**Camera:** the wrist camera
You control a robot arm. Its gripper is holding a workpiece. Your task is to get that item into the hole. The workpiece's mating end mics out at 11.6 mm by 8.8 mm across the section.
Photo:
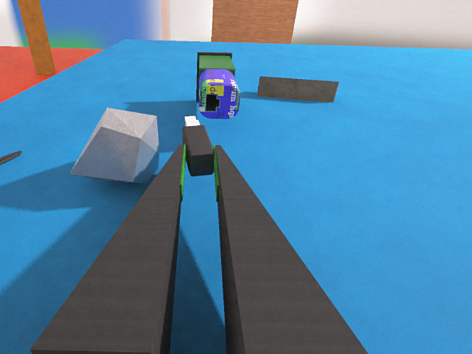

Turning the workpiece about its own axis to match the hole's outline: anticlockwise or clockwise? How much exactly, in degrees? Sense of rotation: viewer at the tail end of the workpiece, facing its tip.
1° clockwise
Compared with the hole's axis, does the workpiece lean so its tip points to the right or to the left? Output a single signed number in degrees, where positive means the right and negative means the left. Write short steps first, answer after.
Tip at [189, 123]
30 mm back along its center line: [197, 149]
If it were straight, that would be at [188, 145]
The difference has a component of 9.4 px to the right
At about 1.74 px/mm, that's 9.4 / 1.74 = 5.4 mm
Its tail end leans asin(5.4 / 30) = 10° that way, so its tip points to the left
Answer: -10
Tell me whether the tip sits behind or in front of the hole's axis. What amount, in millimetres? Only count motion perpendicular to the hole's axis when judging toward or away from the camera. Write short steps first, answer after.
Tip at [189, 123], hole at [211, 102]
Gap along the axis ≈ 20.1 mm
Pushed straight in, it lands at [190, 112]
Its miss has a component of 9.6 px away from the viewer
Scale that way ≈ 1.31 px/mm
Offset = 9.6 / 1.31 = 7.3 mm
Answer: 7.3 mm behind
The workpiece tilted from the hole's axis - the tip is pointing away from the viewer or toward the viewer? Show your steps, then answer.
Tip at [189, 123]
30 mm back along its center line: [197, 149]
If it were straight, that would be at [188, 145]
The difference has a component of 4.7 px away from the viewer
At about 1.52 px/mm, that's 4.7 / 1.52 = 3.1 mm
Its tail end leans asin(3.1 / 30) = 6° that way, so its tip points toward the viewer
Answer: toward
